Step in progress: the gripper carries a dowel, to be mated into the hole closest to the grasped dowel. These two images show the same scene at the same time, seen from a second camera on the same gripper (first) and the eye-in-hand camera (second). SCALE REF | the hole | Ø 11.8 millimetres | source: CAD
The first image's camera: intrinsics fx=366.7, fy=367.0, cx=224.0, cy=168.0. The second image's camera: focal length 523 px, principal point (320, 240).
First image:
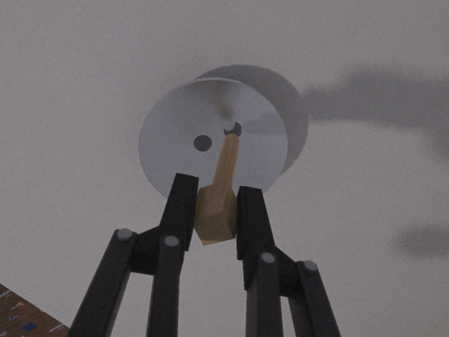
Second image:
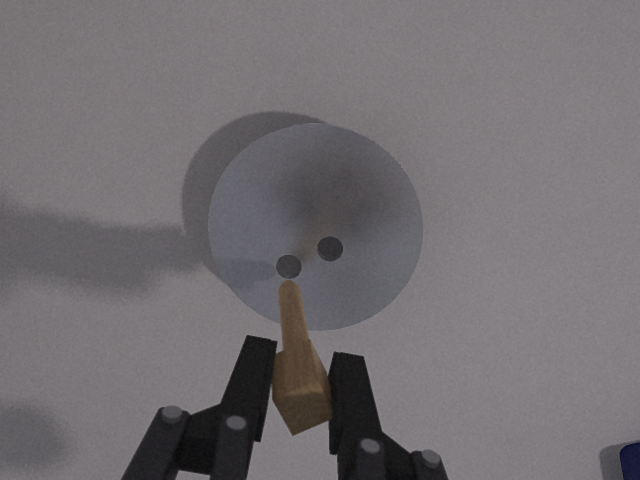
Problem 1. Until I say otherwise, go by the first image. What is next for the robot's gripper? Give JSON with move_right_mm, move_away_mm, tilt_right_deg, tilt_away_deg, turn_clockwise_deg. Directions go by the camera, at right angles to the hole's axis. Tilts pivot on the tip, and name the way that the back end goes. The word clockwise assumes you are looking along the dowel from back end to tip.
{"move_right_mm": 1.2, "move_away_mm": 3.0, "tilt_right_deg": 9, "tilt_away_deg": 3, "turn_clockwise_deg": 0}
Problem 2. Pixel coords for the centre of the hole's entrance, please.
(232, 130)
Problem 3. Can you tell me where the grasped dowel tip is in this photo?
(232, 138)
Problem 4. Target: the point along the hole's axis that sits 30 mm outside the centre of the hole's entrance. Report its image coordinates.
(237, 153)
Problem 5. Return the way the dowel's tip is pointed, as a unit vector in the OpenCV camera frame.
[0.11, -0.49, 0.86]
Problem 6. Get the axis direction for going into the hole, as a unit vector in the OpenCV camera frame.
[-0.06, -0.52, 0.85]
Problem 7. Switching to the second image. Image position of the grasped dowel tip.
(288, 286)
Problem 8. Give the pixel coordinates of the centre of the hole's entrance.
(288, 266)
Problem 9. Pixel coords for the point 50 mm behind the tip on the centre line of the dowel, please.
(296, 346)
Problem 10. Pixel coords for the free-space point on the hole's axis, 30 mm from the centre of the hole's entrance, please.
(280, 293)
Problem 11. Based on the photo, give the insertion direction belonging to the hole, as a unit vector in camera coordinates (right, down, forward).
[0.06, -0.31, 0.95]
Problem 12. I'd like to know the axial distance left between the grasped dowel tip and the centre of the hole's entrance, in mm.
16.4 mm
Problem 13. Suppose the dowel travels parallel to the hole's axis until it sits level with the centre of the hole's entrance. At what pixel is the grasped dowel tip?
(292, 272)
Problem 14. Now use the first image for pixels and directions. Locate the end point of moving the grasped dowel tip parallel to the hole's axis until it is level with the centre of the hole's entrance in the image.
(230, 126)
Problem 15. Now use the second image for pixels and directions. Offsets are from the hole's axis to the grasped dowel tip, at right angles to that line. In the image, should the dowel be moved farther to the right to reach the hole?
No
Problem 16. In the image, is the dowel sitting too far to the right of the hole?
Yes
